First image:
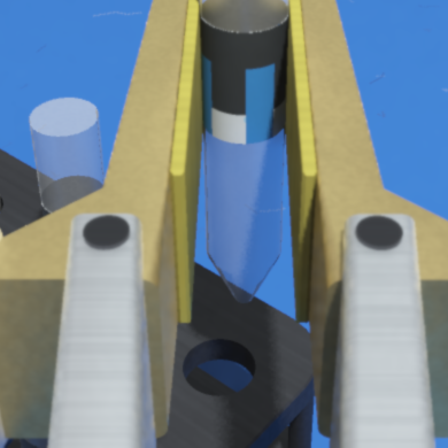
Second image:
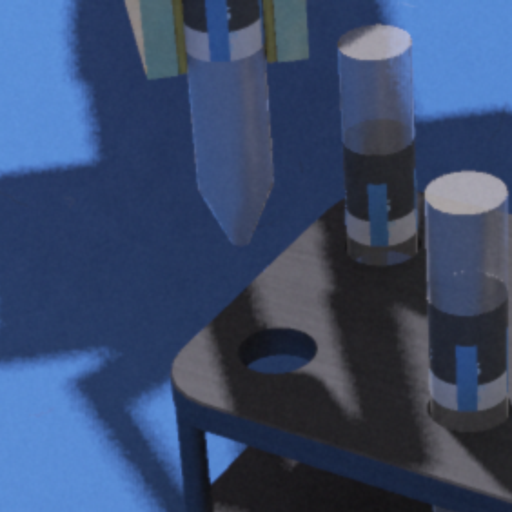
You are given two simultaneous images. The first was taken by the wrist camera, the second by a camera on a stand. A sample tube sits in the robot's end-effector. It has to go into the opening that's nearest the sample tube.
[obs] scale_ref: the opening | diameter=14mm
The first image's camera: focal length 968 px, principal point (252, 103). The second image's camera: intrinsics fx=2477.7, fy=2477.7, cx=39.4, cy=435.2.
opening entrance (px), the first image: (219, 366)
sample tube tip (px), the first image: (243, 296)
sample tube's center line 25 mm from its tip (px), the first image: (244, 185)
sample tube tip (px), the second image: (240, 240)
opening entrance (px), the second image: (277, 350)
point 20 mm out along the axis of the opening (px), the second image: (270, 254)
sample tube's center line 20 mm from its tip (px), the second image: (232, 139)
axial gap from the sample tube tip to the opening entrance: 21.6 mm
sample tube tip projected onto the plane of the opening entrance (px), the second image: (248, 344)
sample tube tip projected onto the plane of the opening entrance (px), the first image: (243, 378)

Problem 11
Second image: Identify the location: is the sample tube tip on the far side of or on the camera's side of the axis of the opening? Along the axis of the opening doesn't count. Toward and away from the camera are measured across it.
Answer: far side

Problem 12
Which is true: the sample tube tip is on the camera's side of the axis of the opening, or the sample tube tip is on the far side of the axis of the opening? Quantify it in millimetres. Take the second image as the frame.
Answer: 2.5 mm to the far side

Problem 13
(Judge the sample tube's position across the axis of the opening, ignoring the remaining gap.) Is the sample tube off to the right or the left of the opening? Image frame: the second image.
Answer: It's off to the left.

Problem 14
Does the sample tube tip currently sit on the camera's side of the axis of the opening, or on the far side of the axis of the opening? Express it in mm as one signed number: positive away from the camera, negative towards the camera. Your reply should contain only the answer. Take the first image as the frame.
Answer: -3.0

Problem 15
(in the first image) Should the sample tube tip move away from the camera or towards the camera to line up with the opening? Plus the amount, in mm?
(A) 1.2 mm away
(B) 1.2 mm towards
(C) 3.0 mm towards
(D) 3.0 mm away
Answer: D
